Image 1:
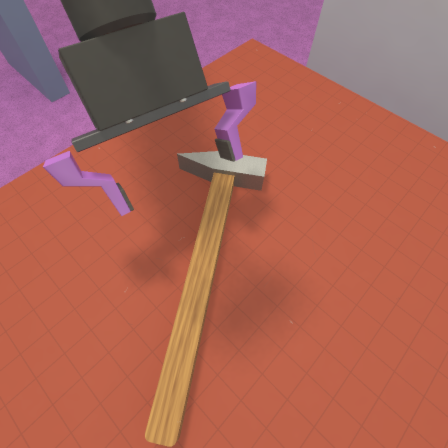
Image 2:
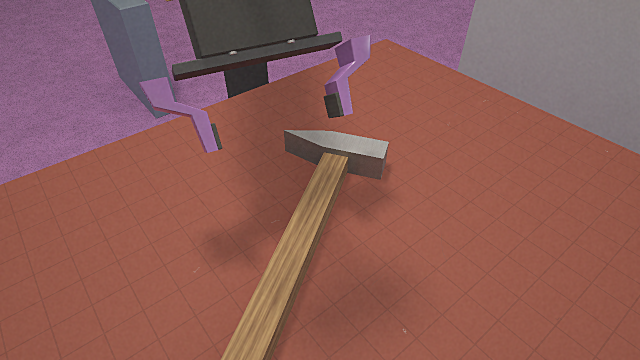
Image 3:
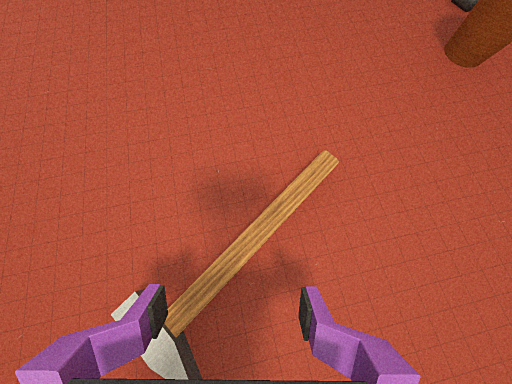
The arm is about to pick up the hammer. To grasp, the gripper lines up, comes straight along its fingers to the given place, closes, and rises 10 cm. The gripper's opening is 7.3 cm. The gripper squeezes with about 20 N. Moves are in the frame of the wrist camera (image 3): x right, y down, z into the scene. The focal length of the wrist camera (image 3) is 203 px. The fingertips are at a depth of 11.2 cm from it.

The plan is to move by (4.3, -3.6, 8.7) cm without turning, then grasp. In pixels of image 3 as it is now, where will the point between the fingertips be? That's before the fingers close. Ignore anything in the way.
(286, 216)

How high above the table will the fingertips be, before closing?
0.5 cm

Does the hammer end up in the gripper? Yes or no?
No

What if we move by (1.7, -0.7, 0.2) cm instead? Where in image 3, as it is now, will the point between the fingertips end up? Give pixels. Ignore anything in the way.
(263, 286)

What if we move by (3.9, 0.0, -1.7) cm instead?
(314, 320)

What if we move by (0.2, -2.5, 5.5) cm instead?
(243, 234)

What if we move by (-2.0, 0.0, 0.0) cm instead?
(196, 300)

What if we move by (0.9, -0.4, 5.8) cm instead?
(252, 258)

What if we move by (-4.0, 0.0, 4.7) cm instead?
(189, 268)
